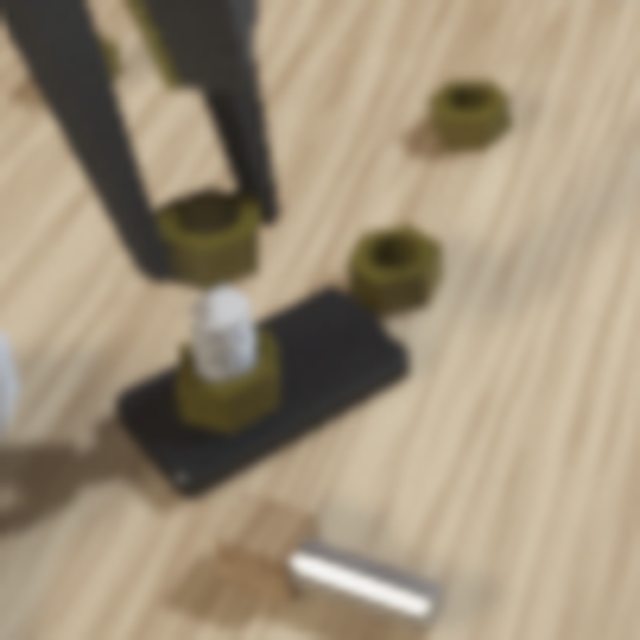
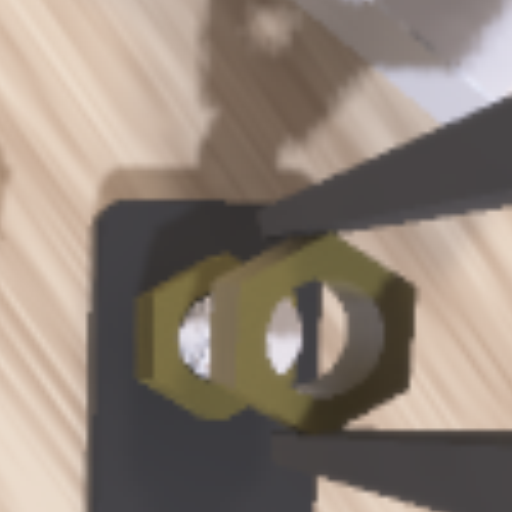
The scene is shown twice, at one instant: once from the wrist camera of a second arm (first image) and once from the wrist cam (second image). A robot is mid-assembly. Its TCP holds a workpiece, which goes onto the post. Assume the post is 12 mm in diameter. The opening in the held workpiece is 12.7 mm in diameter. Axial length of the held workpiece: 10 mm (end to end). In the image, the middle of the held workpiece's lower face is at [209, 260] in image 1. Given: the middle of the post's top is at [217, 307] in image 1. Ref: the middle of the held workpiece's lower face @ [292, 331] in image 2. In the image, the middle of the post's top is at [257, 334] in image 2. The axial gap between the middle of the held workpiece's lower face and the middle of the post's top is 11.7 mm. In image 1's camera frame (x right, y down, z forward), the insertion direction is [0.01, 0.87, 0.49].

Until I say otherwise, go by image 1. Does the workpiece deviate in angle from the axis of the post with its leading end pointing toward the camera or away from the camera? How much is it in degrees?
Toward, 2°
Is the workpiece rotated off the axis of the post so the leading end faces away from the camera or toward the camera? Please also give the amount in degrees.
Toward, 2°
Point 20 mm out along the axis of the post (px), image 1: [205, 227]
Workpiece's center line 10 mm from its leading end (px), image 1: [207, 217]
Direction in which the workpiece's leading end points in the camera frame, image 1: [-0.05, 0.90, 0.44]
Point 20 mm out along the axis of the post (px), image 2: [317, 330]
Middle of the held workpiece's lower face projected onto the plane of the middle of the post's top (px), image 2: [258, 333]
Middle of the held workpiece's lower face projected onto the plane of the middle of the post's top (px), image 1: [216, 306]
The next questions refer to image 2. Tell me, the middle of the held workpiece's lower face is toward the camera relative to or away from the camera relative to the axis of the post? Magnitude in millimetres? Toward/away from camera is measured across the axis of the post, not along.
Away, 0.2 mm
